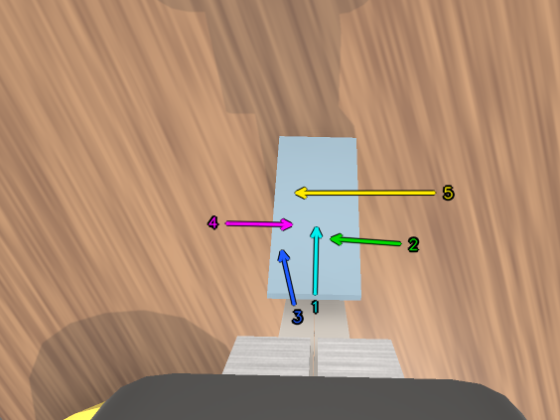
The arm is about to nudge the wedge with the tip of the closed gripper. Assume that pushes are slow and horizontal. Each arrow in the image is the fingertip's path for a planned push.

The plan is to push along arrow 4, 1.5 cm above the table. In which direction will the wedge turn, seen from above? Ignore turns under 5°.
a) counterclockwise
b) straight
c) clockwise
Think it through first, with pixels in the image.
The push goes from (227, 223) to (290, 224).
In the image, it goes mostly right.
The center of mass is at (315, 224).
The push's line passes through the center of mass.
Pushing right, through the center of mass, slides it with almost no turn.
Answer: b
